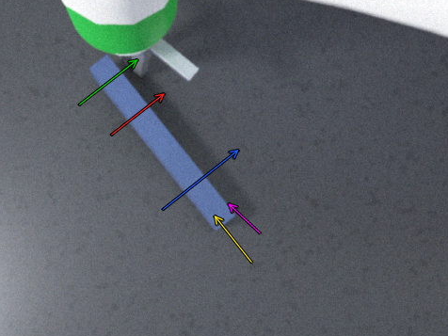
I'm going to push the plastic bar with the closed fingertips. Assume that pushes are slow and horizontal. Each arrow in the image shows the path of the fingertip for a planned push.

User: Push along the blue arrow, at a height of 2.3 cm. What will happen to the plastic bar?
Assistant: It slides, and turns counterclockwise by about 35° (seen from above).

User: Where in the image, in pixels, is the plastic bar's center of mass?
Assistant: [161, 143]

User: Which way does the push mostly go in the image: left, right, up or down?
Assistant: right
